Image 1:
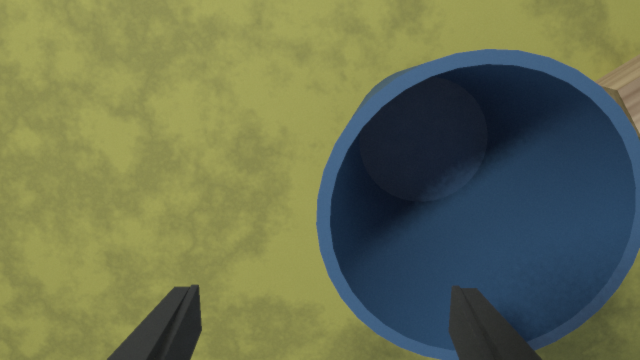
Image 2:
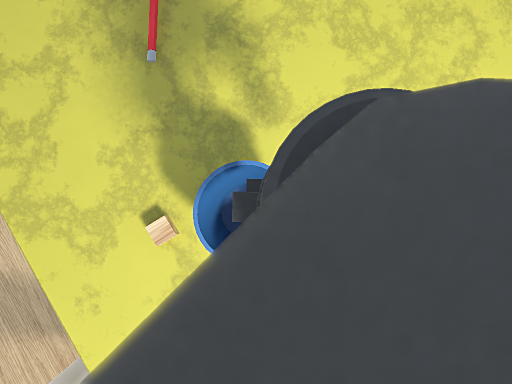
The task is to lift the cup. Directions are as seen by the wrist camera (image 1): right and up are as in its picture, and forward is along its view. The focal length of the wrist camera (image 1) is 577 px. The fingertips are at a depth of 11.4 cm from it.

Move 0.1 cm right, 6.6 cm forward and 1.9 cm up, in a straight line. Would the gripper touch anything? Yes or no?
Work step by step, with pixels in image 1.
Path of the gripper's tip: [325, 307] to [325, 199]
Height above the table: 13.2 cm to 6.3 cm
Nothing is in the way.
Answer: No
